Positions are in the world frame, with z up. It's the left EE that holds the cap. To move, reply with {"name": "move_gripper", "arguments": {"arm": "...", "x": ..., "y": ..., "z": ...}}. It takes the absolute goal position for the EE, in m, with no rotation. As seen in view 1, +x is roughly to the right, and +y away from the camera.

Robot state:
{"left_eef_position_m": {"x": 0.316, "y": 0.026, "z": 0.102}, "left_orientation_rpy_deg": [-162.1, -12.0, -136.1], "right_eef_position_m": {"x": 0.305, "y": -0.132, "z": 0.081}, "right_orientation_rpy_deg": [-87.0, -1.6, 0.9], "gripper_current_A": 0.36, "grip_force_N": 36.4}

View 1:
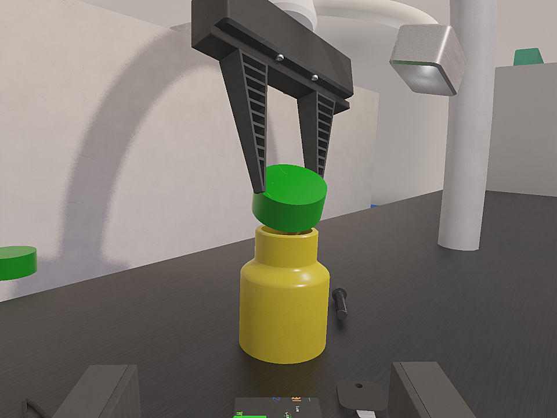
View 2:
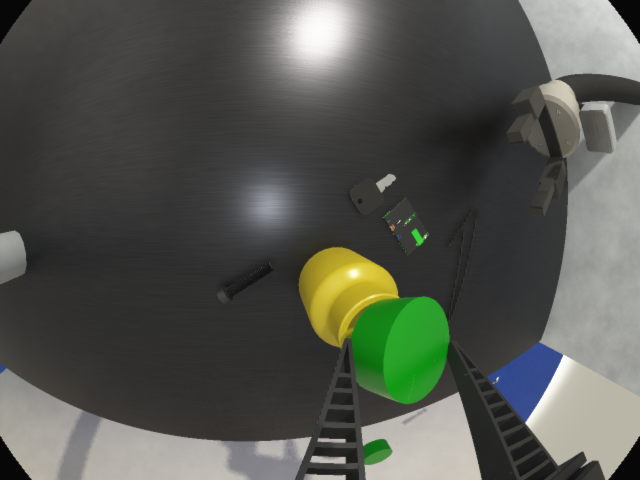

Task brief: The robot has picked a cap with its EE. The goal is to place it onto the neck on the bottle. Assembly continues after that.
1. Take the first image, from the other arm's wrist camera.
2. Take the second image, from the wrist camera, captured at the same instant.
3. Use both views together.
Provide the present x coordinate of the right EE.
0.305 m
